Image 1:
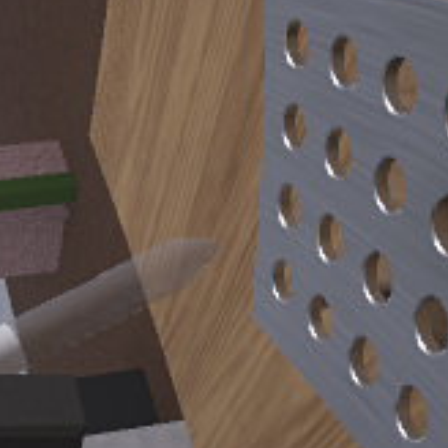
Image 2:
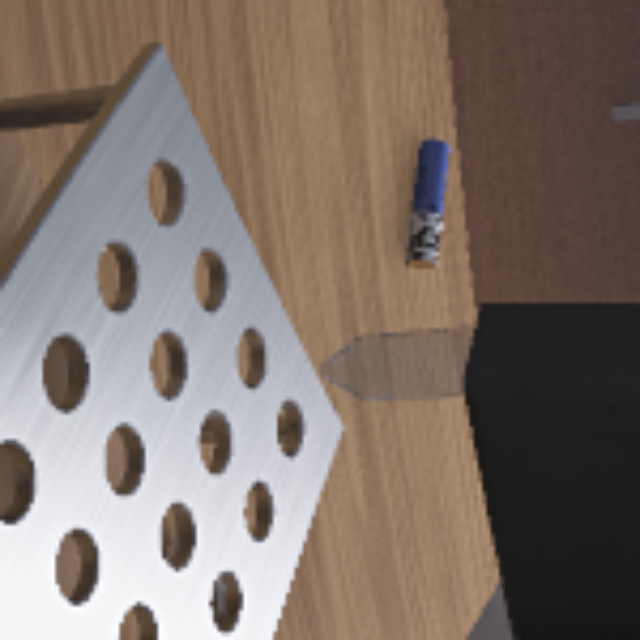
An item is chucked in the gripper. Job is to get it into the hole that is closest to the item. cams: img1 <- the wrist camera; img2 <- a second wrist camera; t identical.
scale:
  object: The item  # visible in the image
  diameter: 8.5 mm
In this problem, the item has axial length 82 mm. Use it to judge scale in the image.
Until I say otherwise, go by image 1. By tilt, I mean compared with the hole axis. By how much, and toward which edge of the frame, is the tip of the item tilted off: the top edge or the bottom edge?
18° toward the top edge
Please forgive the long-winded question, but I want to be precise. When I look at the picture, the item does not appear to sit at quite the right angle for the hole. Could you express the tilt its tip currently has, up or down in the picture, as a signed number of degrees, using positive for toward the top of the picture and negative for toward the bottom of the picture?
+18°
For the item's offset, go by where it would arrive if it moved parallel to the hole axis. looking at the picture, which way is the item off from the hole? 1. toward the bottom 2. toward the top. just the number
2
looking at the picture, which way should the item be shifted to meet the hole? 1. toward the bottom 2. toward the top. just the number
1
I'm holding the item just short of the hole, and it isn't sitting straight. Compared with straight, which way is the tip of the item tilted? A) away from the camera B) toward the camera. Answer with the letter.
A
